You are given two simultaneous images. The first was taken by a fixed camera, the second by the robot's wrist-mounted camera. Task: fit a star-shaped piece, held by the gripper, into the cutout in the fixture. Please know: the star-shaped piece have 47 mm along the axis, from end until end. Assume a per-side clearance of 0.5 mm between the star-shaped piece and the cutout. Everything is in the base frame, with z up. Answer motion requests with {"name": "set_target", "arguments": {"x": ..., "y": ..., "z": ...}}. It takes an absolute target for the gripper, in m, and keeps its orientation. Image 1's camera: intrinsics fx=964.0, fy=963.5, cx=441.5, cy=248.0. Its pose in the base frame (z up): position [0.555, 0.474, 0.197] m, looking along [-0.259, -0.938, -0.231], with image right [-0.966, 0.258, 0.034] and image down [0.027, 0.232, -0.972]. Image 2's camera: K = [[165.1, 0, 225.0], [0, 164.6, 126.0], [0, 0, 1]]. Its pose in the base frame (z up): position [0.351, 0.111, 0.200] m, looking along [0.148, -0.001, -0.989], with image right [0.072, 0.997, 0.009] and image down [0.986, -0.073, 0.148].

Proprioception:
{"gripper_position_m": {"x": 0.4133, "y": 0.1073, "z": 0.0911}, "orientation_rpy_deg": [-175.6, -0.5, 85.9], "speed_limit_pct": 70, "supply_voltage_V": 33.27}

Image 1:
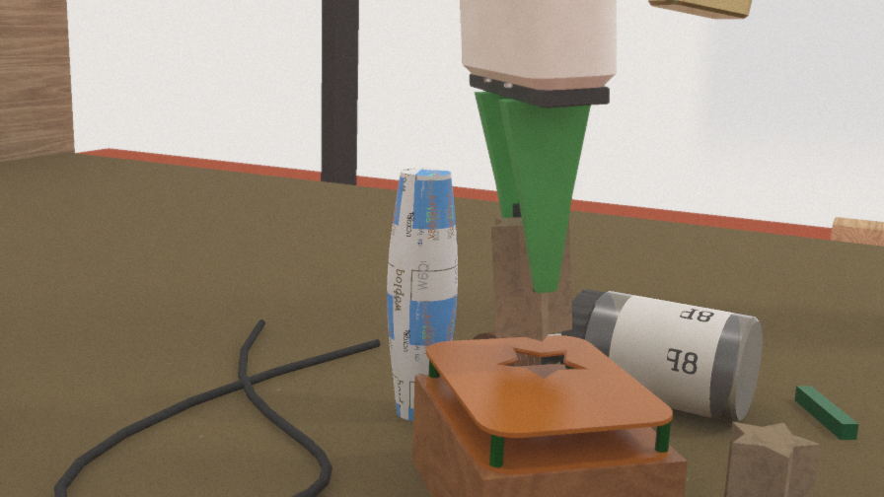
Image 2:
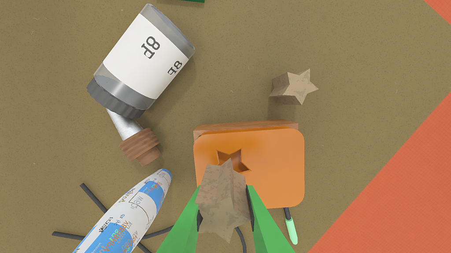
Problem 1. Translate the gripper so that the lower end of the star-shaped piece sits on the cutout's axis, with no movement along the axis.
{"name": "set_target", "arguments": {"x": 0.4101, "y": 0.1132, "z": 0.0911}}

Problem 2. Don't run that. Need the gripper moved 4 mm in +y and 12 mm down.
{"name": "set_target", "arguments": {"x": 0.4133, "y": 0.1113, "z": 0.0791}}
